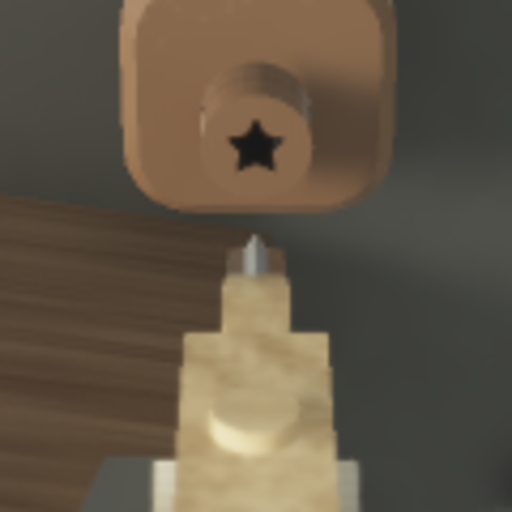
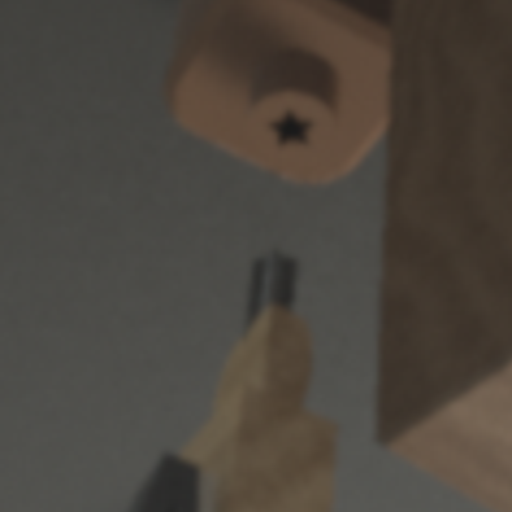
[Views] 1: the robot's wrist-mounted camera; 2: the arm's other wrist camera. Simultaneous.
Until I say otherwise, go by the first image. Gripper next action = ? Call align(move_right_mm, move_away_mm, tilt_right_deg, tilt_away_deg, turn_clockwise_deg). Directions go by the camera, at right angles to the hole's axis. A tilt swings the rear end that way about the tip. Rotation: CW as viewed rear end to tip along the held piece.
align(0.0, 0.0, 0, 0, 0)
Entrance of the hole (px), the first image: (256, 148)
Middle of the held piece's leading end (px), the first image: (256, 257)
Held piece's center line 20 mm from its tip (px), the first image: (256, 384)
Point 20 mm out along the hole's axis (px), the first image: (256, 246)
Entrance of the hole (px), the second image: (291, 129)
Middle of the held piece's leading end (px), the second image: (276, 263)
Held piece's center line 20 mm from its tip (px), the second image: (260, 410)
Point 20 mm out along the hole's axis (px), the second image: (278, 250)
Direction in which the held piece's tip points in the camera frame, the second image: [0.09, -0.74, 0.67]
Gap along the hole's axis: 22.0 mm
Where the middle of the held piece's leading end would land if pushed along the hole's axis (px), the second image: (291, 129)
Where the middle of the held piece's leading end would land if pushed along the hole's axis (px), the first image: (256, 148)
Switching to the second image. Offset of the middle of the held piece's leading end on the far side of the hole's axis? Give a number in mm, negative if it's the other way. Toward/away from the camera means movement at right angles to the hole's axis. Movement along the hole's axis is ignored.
0.0
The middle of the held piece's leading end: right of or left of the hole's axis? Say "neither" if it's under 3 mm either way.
neither
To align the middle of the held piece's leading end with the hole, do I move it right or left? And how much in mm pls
0.0 mm
